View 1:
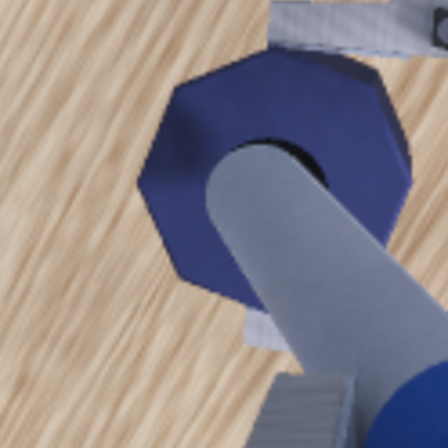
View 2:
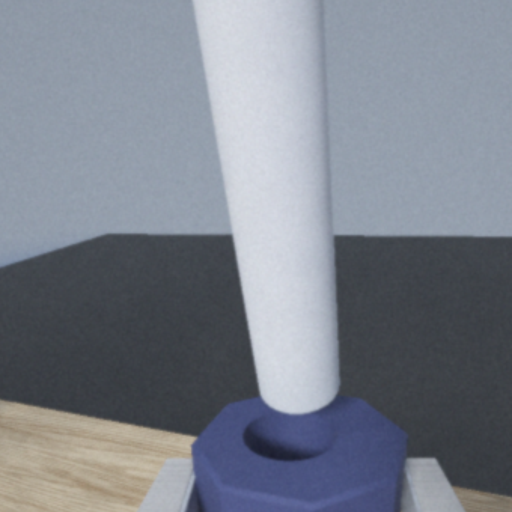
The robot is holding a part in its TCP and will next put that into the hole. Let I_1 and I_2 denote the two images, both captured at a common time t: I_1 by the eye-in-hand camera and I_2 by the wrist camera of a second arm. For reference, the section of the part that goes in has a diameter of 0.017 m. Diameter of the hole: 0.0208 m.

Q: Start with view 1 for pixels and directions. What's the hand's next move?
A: Tilt the part's back end 16° left and 6° up in the image, pivoting on its tip. Move the part 2.3 mm down in the image. Then push it straight in.
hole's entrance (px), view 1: [269, 197]
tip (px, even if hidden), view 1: [256, 193]
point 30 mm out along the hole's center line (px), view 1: [250, 226]
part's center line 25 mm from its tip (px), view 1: [287, 233]
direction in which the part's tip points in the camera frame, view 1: [-0.34, -0.22, 0.91]
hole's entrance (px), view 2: [290, 434]
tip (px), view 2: [299, 387]
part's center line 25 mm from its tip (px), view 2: [289, 289]
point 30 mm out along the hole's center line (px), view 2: [288, 303]
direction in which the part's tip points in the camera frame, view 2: [0.07, 0.75, 0.66]
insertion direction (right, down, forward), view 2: [0.00, 0.91, 0.41]
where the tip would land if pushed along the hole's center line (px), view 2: [299, 431]
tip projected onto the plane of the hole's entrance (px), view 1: [263, 184]

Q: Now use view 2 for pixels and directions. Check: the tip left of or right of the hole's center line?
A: right

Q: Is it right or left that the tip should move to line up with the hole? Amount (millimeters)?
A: left, 2.2 mm
